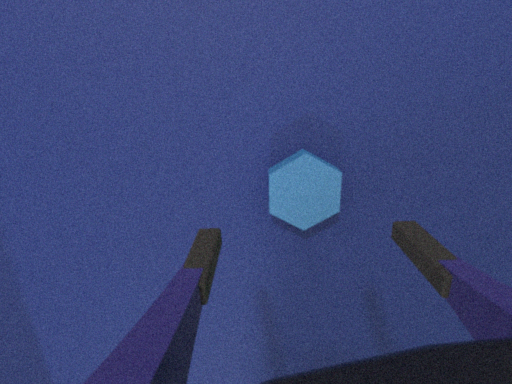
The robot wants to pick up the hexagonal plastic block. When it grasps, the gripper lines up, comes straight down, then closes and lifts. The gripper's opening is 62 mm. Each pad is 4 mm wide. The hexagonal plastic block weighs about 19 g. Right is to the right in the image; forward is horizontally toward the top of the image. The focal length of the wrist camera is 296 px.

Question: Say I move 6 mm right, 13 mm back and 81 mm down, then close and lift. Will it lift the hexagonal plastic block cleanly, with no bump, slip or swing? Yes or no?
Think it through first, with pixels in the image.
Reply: Open fingertips: [247, 193] and [344, 189]
Their height above the table: 3 mm
Way in: clear.
The fingers overlap it by 10 mm from their tips.
Width at the pads: 42 mm
Once gripped, the pads press on it head-on.
Weight: about 19 g
Center of mass: [303, 190], 2 mm horizontally from the middle of where it's gripped
The pads can hold that.
Answer: Yes

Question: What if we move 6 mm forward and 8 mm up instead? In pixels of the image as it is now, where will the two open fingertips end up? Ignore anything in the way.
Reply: [218, 230] and [404, 223]
